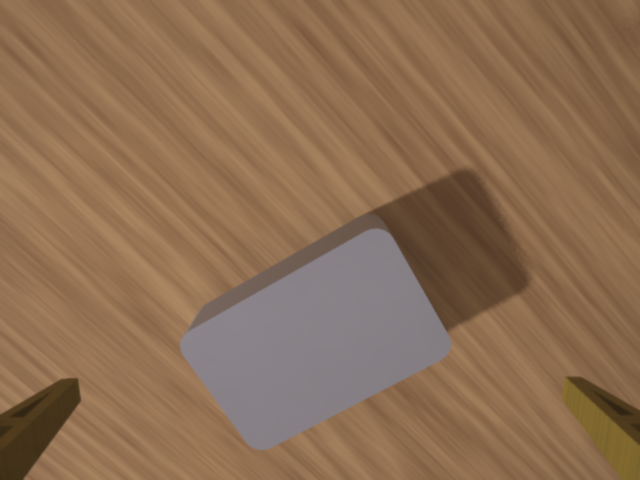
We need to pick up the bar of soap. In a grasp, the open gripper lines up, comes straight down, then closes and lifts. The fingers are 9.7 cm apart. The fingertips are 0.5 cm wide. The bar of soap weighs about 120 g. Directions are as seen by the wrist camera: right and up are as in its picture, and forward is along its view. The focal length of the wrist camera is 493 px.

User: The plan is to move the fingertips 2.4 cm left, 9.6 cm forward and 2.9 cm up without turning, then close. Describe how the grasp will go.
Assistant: A finger hits the bar of soap on the way in.

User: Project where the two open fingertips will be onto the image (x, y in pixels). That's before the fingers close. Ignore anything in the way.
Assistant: [136, 242] and [382, 241]

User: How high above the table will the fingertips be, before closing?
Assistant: 1.4 cm

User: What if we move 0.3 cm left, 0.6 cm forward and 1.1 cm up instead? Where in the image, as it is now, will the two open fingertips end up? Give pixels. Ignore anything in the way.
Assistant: [77, 329] and [533, 328]
